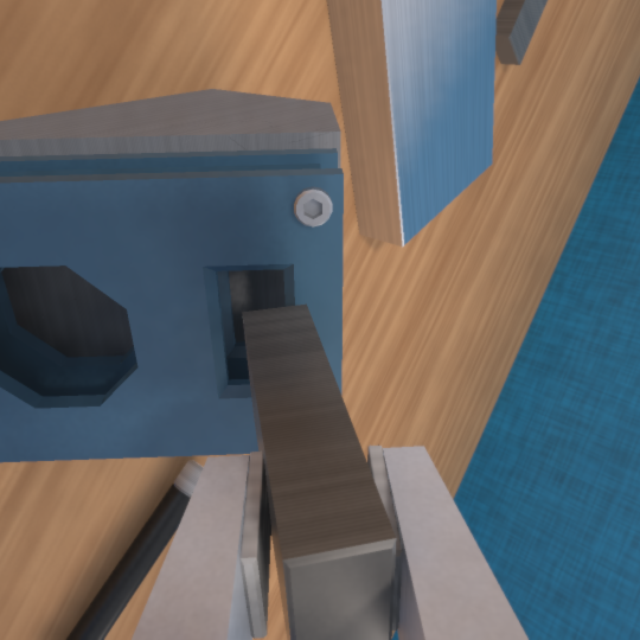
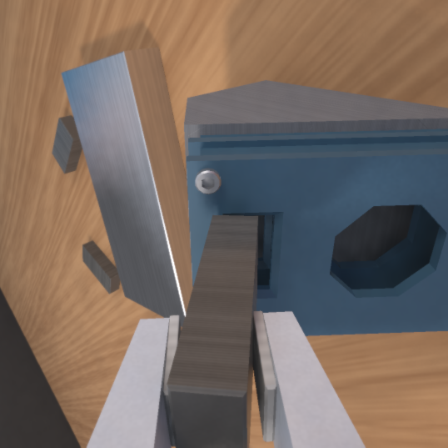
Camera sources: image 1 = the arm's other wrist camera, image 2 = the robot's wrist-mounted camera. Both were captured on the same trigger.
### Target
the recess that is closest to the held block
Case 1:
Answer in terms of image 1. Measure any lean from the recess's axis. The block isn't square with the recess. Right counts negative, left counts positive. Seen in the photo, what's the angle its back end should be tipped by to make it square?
9°

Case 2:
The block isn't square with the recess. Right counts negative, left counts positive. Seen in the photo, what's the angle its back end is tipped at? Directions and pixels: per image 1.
-9°

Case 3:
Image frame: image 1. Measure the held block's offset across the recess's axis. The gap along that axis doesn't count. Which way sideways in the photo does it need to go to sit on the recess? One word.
left

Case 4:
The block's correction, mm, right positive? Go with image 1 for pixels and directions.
-5 mm

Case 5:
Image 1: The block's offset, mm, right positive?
5 mm

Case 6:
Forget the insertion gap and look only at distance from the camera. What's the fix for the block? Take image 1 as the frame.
Move it toward the camera.

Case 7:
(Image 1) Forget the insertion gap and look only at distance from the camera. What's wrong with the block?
Too far from the camera.
